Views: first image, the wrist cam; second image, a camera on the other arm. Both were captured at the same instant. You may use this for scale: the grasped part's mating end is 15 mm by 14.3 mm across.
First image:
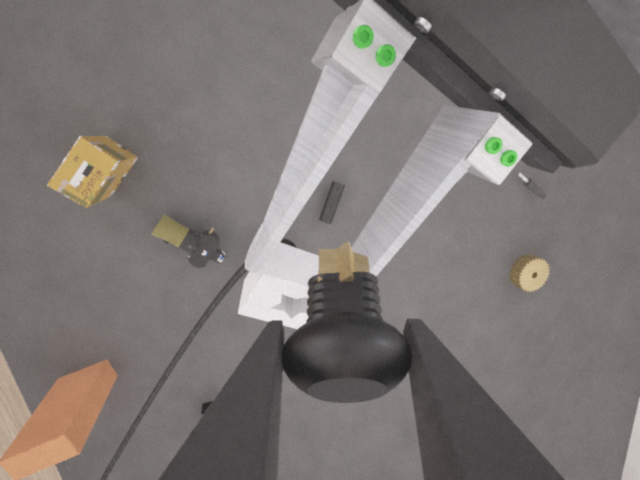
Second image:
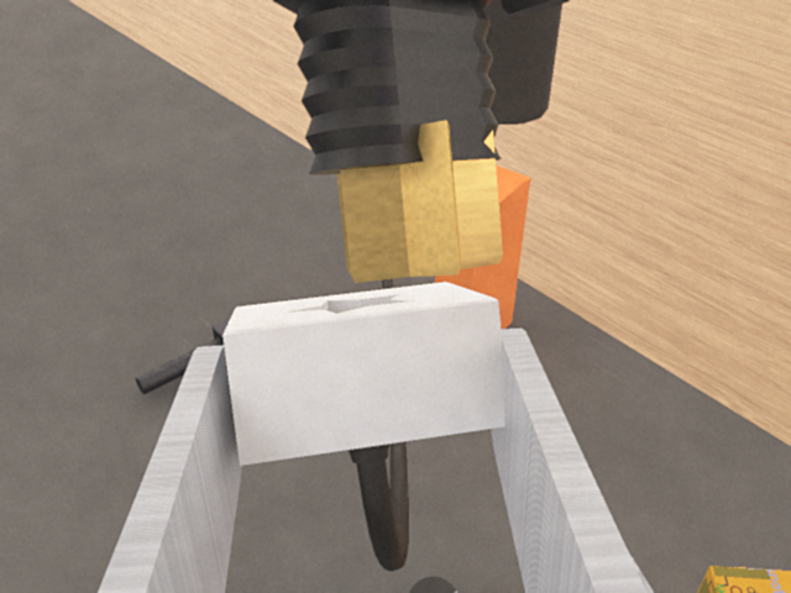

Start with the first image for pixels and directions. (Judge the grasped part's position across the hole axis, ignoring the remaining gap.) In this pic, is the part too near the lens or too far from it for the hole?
Too near
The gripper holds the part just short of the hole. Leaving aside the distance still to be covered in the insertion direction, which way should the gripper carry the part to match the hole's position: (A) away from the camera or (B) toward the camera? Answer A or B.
A
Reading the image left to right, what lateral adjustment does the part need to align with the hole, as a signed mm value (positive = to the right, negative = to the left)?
-15.8 mm
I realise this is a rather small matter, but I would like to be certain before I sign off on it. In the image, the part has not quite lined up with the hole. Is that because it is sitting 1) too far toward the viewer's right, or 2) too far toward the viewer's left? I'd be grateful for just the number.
1
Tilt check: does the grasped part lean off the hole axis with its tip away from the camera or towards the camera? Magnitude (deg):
1 degree away
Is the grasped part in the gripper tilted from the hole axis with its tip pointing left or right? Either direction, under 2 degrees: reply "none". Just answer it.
none
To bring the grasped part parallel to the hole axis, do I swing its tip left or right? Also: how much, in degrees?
0 degrees
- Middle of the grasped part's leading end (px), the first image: [341, 257]
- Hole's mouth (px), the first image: [293, 306]
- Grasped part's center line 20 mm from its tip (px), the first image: [344, 316]
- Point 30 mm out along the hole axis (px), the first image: [288, 384]
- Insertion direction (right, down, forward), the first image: [0.01, -0.73, 0.68]
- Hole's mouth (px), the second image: [352, 303]
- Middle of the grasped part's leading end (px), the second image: [419, 271]
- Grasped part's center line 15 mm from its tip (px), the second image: [403, 105]
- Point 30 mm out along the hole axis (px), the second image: [329, 92]
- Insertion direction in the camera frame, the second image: [0.10, 0.99, 0.11]
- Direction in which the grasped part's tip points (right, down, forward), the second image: [0.10, 0.99, 0.11]
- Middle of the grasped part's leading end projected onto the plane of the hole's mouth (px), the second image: [426, 344]
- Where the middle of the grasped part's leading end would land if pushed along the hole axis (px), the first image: [340, 240]
